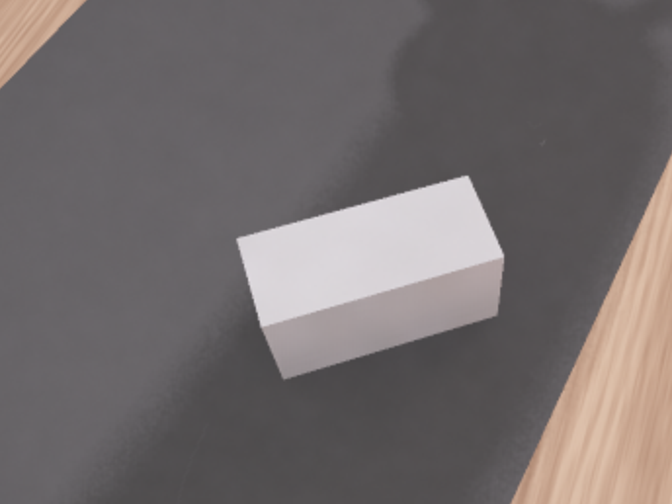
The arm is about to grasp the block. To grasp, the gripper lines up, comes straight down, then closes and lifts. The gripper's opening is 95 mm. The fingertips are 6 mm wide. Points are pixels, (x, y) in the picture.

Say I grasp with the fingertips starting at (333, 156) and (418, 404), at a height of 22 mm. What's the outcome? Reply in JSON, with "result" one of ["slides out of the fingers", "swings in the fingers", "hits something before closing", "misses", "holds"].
{"result": "holds"}
